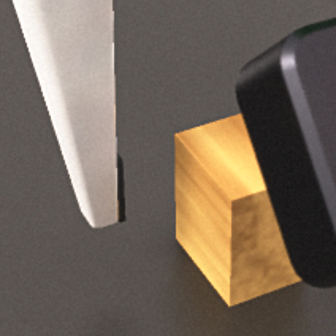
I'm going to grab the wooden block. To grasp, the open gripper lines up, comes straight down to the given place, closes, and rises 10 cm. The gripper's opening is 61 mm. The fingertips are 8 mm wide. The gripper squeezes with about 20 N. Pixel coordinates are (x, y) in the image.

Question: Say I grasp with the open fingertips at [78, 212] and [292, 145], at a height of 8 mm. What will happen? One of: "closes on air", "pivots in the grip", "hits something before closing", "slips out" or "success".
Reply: closes on air
